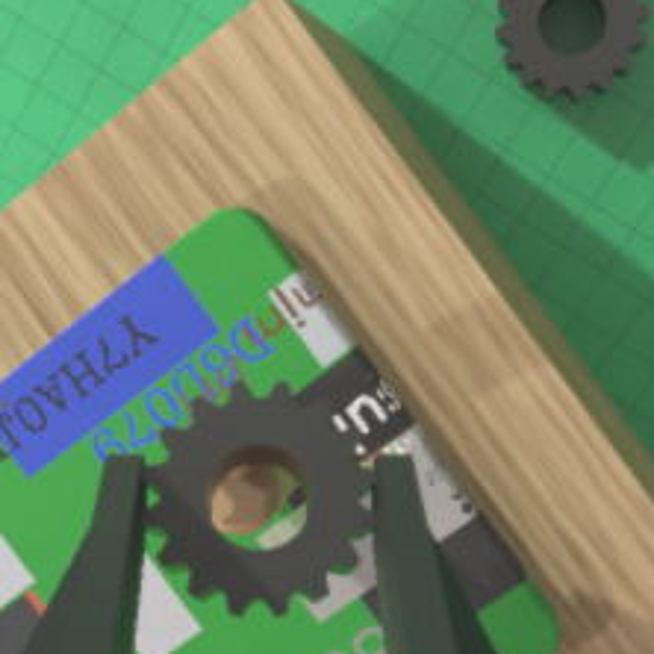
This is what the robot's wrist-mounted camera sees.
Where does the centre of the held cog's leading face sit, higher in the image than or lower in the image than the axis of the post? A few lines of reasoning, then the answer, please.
Leading end at [259, 510], post at [233, 492]
Gap along the axis ≈ 5.4 mm
Pushed straight on, it lands at [266, 502]
Its miss has a component of 8.7 px down in the image
Scale that way ≈ 6.93 px/mm
Offset = 8.7 / 6.93 = 1.3 mm
Answer: lower

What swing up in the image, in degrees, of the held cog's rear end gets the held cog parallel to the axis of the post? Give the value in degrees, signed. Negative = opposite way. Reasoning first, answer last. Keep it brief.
Leading end at [259, 510]
10 mm back along its center line: [259, 503]
If it were straight, that would be at [245, 527]
The difference has a component of 23.0 px up in the image
At about 7.46 px/mm, that's 23.0 / 7.46 = 3.1 mm
Its rear end leans asin(3.1 / 10) = 18° that way, so its leading end points down in the image
Answer: -18

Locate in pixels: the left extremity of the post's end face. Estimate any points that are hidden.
[201, 491]

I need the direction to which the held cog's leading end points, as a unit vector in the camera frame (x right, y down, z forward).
[0.00, 0.12, 0.99]

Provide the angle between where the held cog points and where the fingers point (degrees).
37 deg

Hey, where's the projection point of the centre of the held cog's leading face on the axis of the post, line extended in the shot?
[226, 500]
